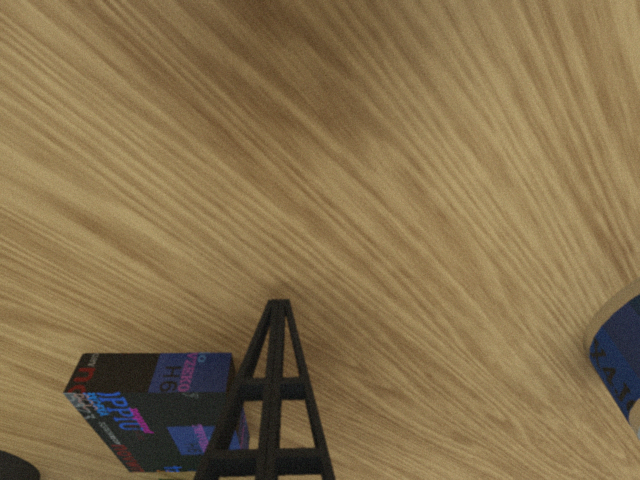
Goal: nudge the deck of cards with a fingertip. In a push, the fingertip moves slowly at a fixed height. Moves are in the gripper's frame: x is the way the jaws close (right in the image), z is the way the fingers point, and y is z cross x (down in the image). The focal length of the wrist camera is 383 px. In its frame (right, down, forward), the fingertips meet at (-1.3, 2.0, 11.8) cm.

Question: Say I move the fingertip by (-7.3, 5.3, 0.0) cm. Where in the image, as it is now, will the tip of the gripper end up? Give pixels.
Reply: (102, 393)

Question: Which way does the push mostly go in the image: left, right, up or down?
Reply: left

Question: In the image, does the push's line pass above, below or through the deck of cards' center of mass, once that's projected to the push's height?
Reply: Above it

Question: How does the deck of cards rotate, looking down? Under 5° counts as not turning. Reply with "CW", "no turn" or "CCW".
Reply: CCW
